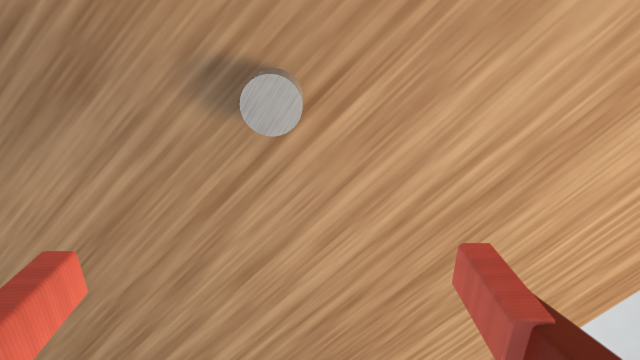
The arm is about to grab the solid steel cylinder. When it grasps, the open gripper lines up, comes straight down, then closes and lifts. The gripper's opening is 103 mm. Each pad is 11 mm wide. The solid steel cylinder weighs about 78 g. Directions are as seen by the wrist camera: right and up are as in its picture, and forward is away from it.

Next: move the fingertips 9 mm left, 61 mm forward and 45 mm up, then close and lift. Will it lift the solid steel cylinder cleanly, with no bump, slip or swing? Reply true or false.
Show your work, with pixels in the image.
Open fingertips: (150, 135) and (384, 133)
Their height above the table: 9 mm
Way in: clear.
The fingers overlap it by 11 mm from their tips.
They only catch its edge, so the first finger pushes it aside.
Answer: false

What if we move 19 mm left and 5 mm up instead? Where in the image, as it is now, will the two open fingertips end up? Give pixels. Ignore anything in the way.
(14, 252) and (387, 245)

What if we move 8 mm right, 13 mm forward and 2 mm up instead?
(135, 255) and (465, 249)

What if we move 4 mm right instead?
(97, 272) and (467, 264)

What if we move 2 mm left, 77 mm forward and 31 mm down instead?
(181, 297) and (394, 292)

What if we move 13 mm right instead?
(129, 272) and (498, 264)
